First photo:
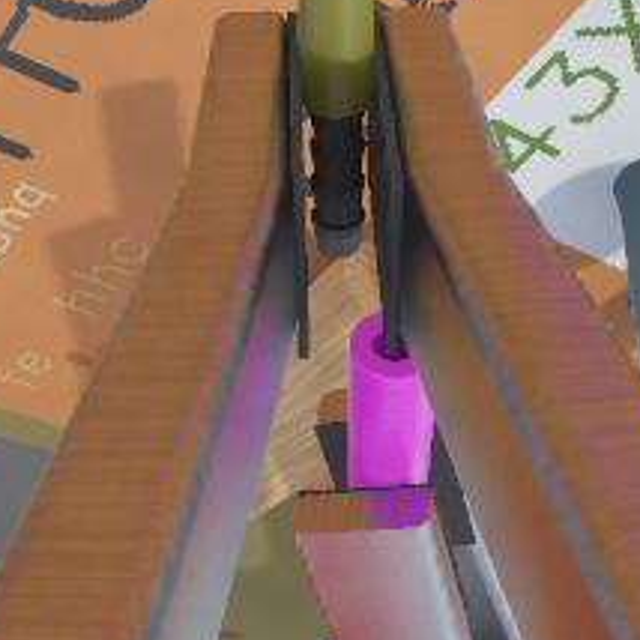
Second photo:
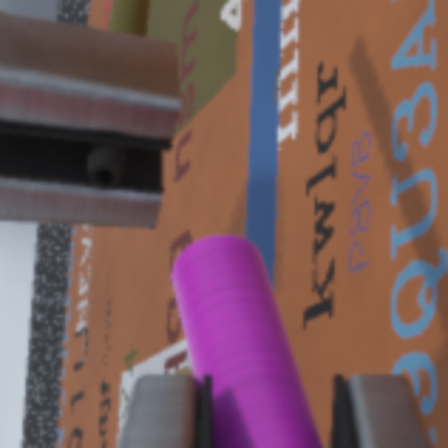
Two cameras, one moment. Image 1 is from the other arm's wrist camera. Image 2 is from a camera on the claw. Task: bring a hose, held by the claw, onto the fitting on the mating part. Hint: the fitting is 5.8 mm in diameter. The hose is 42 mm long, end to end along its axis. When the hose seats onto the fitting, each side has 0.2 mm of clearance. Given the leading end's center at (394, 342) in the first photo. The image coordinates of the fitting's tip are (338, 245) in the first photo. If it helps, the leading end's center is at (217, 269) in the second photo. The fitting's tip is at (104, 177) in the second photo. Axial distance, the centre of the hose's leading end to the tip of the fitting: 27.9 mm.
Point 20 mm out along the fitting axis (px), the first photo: (339, 383)
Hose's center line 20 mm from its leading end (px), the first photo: (390, 428)
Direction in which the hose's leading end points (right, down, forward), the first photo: [-0.04, -0.77, -0.63]
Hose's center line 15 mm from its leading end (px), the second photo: (239, 350)
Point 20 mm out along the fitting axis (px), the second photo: (92, 260)
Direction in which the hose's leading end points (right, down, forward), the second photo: [-0.16, -0.70, 0.69]
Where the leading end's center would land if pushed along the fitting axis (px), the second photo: (218, 150)
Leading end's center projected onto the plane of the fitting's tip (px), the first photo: (398, 162)

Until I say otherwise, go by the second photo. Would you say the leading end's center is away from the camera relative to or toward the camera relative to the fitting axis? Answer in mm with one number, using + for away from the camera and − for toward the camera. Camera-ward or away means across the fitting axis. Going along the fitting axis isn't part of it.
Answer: -6.3

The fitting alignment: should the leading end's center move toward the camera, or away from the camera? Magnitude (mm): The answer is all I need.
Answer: 6.3 mm away

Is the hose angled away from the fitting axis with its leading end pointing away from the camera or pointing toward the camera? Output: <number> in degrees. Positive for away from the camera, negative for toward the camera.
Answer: -1

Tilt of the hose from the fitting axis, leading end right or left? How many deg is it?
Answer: 11° left

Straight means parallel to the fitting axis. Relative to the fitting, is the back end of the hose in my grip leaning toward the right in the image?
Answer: Yes

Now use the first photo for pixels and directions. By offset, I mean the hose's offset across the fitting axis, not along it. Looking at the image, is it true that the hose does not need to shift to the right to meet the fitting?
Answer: Yes

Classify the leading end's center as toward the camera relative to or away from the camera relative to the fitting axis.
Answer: Away
